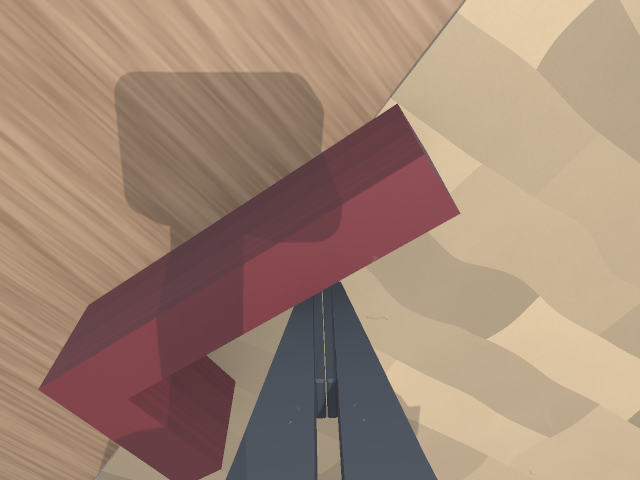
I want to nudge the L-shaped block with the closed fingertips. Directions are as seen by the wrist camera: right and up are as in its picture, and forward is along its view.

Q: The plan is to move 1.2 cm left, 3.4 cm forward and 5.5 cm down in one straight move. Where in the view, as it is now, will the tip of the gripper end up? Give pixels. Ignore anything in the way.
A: (284, 455)

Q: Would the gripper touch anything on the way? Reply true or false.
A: false

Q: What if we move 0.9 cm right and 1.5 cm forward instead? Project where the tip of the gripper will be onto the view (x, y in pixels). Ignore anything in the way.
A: (353, 291)
